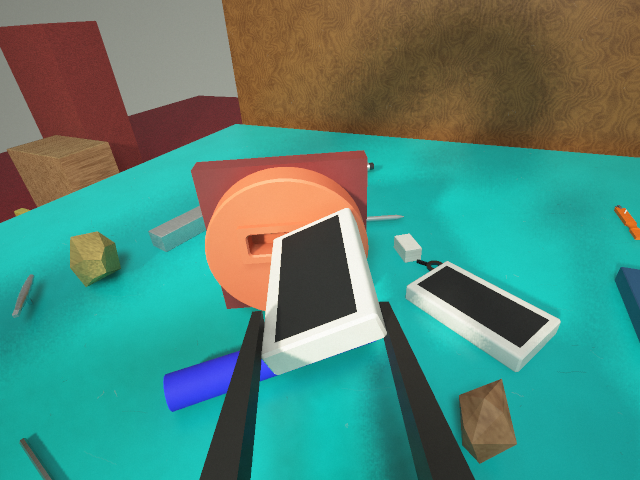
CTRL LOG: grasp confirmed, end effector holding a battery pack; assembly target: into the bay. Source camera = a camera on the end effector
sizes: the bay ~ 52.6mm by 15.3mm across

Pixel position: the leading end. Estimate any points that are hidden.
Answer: (314, 231)

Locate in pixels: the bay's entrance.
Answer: (289, 243)

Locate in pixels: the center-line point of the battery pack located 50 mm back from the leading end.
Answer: (318, 282)

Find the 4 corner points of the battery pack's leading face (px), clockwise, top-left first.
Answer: (275, 239), (347, 208), (354, 223), (284, 253)

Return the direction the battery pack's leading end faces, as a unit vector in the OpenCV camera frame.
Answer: [-0.05, -0.53, 0.84]

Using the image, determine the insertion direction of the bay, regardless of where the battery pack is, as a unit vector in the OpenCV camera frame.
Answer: [-0.05, -0.53, 0.84]

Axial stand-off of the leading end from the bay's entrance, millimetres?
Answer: 4.0 mm

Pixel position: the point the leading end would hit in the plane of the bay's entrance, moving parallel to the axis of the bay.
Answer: (314, 228)

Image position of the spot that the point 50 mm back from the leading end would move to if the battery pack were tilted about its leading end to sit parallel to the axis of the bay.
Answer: (318, 282)

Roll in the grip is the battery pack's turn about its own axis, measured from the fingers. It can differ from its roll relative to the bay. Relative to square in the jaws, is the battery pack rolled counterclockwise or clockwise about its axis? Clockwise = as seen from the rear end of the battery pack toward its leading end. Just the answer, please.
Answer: Counterclockwise

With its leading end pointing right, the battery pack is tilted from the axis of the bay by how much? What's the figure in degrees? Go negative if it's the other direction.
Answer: 0

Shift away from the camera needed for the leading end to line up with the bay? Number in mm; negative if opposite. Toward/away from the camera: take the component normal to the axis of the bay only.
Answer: 11.0

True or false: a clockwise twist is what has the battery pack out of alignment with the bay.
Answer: False
